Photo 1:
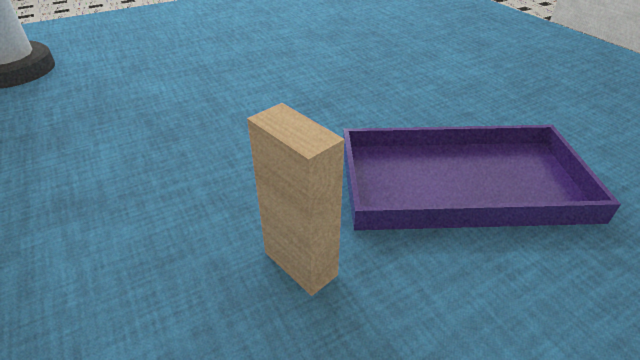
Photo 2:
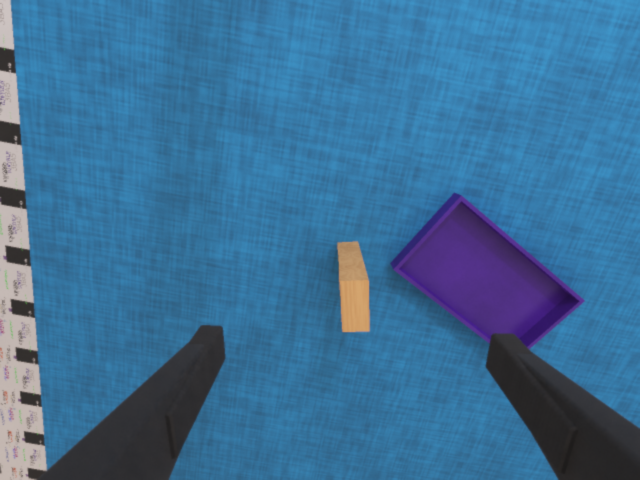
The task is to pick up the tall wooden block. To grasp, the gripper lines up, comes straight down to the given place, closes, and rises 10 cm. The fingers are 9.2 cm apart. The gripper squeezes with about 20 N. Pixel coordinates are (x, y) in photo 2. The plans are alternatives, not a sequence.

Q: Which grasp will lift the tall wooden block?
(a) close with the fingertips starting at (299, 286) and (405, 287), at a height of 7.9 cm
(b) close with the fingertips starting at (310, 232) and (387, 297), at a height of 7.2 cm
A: (a)

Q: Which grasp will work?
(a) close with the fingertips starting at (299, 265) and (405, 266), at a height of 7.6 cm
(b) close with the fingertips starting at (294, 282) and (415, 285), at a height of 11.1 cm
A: (a)

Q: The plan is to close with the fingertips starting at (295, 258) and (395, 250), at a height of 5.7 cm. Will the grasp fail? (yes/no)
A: no

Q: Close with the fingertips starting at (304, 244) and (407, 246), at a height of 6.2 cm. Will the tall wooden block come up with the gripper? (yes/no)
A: no

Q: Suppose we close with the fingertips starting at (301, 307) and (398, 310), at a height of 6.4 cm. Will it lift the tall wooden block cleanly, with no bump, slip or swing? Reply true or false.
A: true

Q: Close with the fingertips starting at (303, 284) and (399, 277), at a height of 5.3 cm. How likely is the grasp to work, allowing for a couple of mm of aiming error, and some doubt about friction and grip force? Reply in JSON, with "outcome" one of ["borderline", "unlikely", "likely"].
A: {"outcome": "likely"}
